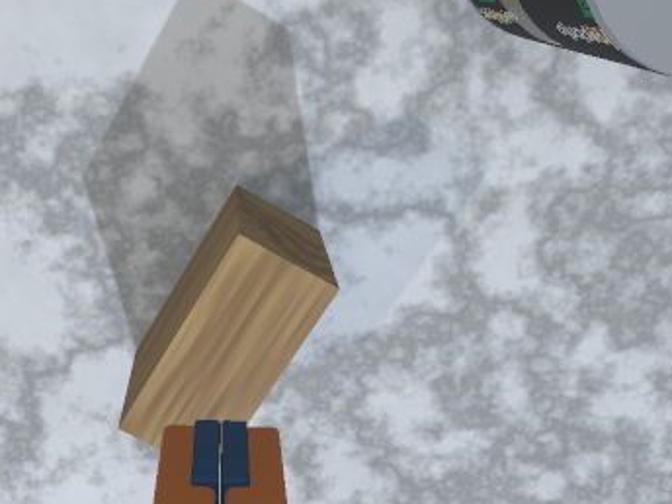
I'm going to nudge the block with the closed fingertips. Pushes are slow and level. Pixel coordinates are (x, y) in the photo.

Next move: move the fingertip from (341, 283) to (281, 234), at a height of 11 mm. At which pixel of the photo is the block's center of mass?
(224, 323)

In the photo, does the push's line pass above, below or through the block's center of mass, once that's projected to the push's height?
Above it

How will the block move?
It slides, and turns counterclockwise by about 25° (seen from above).
